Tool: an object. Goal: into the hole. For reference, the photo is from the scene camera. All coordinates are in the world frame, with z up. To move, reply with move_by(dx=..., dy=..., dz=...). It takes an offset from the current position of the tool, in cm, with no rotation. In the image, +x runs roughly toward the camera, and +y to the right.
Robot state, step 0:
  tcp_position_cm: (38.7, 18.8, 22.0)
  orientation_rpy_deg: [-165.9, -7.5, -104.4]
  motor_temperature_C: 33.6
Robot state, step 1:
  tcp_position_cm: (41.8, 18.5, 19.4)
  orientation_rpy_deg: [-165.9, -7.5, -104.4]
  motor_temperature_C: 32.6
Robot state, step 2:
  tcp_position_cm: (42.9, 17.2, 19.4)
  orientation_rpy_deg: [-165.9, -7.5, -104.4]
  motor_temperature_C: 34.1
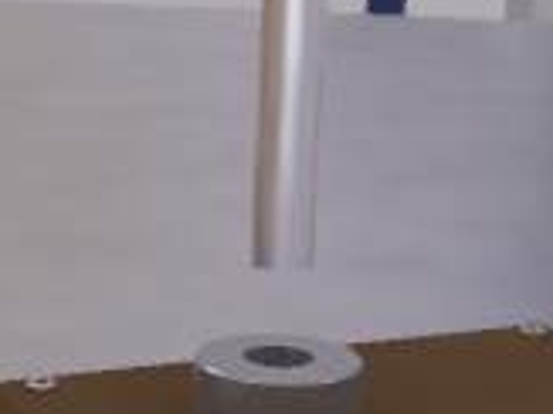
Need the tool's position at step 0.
(38.7, 18.8, 22.0)
